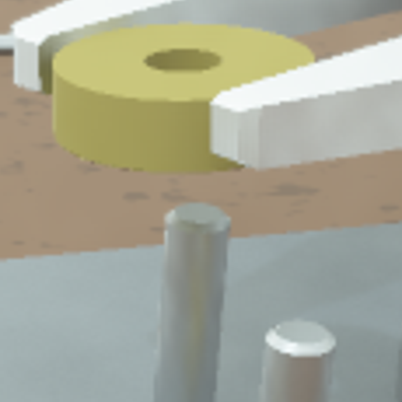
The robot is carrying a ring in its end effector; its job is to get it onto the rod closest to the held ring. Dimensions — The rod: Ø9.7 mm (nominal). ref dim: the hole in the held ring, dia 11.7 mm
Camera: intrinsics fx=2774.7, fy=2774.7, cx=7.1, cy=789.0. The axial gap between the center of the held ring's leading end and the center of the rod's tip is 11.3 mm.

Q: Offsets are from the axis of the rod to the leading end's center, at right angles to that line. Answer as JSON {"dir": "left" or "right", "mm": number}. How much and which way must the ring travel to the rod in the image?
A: {"dir": "right", "mm": 3.4}

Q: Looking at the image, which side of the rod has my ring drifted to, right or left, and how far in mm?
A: Left, 3.4 mm

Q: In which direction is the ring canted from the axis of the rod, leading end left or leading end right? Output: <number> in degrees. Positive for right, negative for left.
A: +4

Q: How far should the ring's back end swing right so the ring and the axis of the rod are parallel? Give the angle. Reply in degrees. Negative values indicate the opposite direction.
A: +4

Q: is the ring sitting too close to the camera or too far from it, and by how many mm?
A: too far from the camera, 3.1 mm

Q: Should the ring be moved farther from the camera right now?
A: No

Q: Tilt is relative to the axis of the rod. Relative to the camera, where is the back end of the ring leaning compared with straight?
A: Away from the camera

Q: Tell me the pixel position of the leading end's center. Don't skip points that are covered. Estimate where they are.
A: [182, 131]

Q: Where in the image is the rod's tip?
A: [199, 213]

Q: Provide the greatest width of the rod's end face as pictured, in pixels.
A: 49 px

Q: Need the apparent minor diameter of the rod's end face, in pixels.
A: 20 px

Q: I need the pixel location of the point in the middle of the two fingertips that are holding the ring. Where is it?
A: [122, 96]

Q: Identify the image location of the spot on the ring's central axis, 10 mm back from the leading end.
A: [183, 64]

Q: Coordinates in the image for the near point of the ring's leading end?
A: [178, 174]

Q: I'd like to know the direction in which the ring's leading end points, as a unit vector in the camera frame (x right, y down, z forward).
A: [0.02, 0.86, 0.52]

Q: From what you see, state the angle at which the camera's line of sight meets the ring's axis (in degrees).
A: 72°
